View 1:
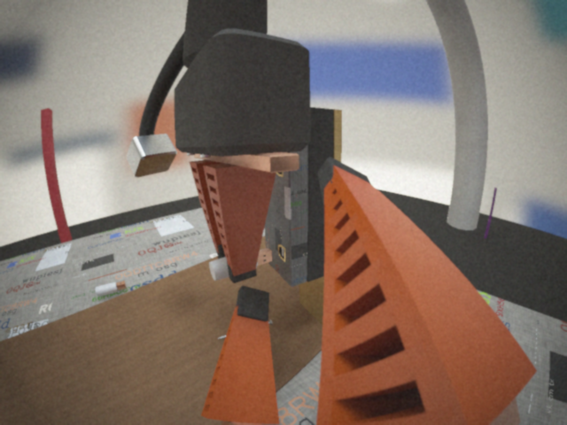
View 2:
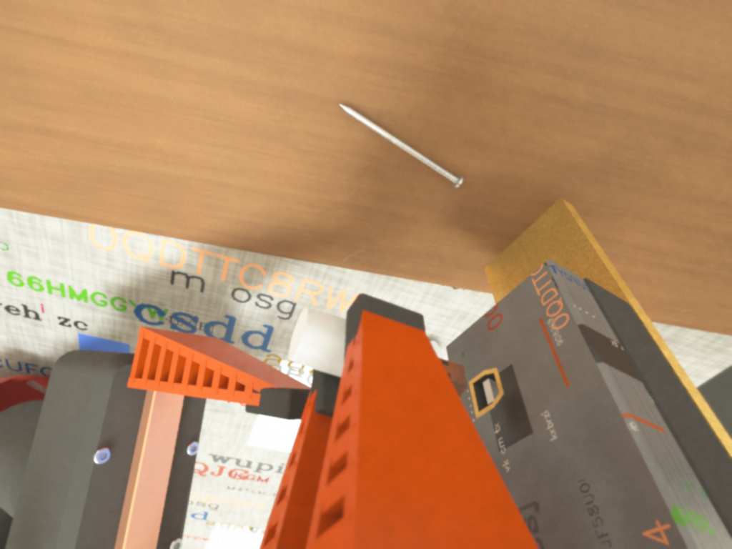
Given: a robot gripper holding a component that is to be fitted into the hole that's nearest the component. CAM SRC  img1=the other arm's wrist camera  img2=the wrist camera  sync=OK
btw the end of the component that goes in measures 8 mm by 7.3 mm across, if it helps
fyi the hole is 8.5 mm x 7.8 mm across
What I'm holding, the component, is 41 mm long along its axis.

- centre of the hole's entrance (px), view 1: (281, 252)
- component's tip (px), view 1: (269, 253)
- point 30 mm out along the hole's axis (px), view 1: (241, 262)
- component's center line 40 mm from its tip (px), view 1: (214, 270)
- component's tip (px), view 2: (457, 383)
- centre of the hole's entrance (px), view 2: (486, 390)
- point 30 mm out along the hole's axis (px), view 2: (388, 349)
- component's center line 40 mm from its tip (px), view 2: (303, 334)
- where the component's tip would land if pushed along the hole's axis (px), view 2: (487, 395)
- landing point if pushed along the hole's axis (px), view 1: (281, 250)
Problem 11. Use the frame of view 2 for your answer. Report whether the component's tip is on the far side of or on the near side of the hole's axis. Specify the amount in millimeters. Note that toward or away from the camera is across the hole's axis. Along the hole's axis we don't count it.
near side, 1 mm
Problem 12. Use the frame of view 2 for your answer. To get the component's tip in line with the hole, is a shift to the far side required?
yes
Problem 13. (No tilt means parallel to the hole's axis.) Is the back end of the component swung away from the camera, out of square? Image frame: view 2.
Yes
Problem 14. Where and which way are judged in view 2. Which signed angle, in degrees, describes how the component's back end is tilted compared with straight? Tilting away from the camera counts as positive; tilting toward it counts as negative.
+4°
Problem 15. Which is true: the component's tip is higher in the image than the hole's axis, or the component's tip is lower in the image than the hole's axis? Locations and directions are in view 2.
lower
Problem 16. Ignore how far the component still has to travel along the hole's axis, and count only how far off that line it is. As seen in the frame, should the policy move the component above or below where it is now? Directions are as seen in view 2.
Above
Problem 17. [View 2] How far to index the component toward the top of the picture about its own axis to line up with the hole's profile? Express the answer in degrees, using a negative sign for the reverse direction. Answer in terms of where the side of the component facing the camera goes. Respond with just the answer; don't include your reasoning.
0
